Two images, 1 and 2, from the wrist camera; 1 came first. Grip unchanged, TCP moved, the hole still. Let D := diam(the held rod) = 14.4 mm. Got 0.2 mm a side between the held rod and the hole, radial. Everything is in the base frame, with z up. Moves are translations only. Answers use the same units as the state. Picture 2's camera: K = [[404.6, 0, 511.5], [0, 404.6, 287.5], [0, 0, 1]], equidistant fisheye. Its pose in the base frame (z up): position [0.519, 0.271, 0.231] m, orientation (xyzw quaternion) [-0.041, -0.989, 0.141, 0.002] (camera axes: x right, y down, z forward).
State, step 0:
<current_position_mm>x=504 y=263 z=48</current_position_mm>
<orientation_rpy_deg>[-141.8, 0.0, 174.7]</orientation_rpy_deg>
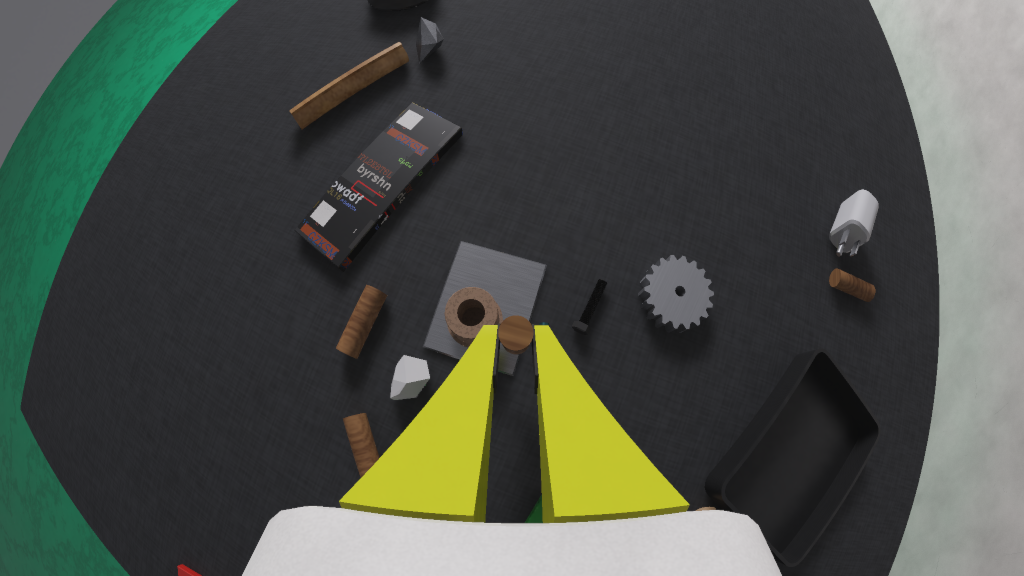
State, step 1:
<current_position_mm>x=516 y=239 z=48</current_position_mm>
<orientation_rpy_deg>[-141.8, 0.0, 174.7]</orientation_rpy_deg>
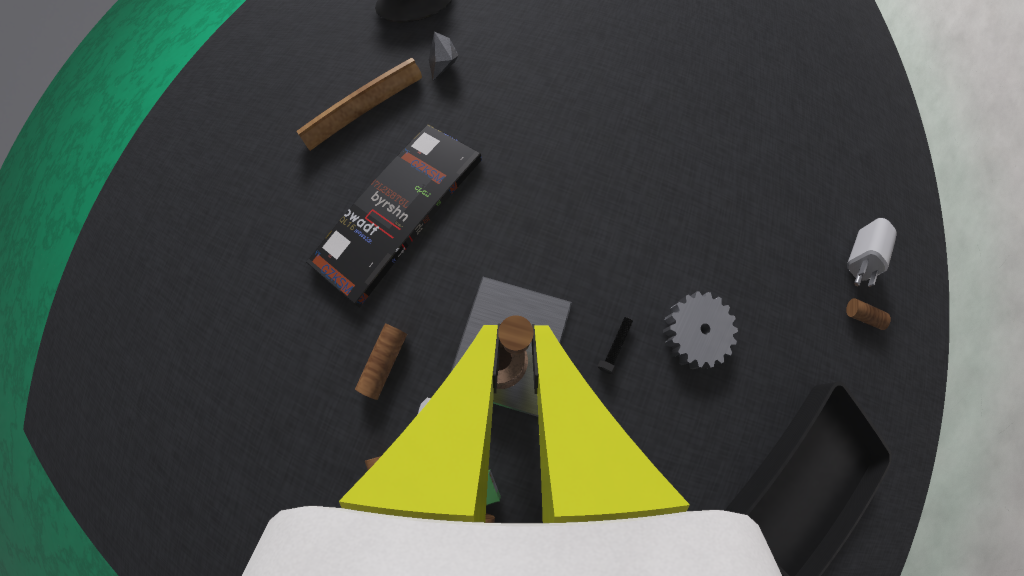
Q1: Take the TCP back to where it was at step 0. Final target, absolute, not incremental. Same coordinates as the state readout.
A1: x=504 y=263 z=48

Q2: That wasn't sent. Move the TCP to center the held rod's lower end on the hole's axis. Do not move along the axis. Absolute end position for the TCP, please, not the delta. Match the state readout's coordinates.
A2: x=526 y=246 z=48
